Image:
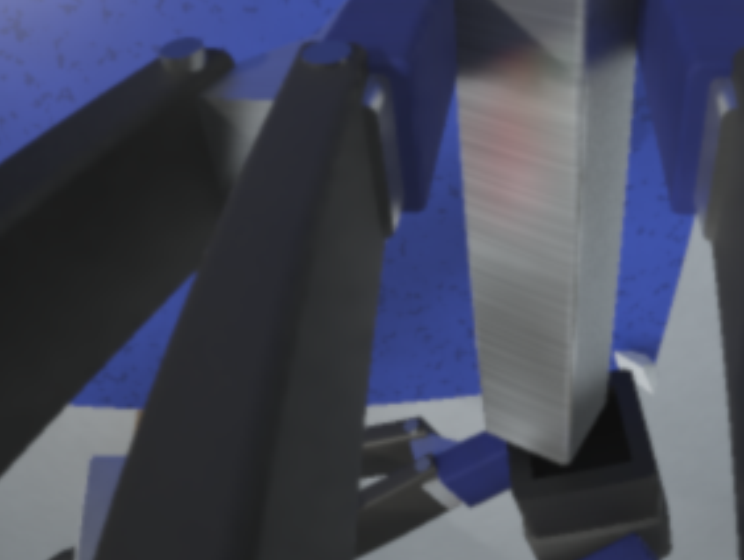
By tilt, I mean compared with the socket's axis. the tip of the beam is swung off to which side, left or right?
left
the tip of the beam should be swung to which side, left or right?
right
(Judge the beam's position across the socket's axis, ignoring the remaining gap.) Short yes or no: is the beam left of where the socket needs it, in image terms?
Yes
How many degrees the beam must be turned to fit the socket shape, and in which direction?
34° counterclockwise
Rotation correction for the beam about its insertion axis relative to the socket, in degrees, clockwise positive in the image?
-34
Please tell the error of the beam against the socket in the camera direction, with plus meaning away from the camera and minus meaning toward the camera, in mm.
+3.4 mm
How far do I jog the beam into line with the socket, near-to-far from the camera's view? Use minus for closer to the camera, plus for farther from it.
-3.4 mm
